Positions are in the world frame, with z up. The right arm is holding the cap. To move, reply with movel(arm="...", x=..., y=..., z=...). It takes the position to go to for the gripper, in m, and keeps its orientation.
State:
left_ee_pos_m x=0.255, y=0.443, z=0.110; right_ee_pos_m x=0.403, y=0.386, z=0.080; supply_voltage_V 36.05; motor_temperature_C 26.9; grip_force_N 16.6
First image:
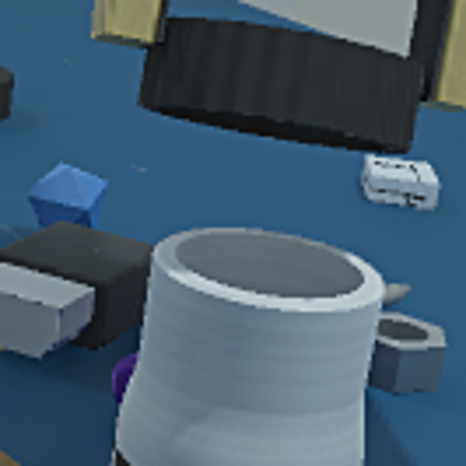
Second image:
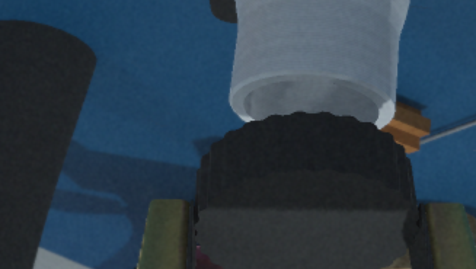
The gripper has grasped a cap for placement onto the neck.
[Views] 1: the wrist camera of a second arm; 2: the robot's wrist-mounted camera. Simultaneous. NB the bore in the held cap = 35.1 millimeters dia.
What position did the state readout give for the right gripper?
x=0.403, y=0.386, z=0.080
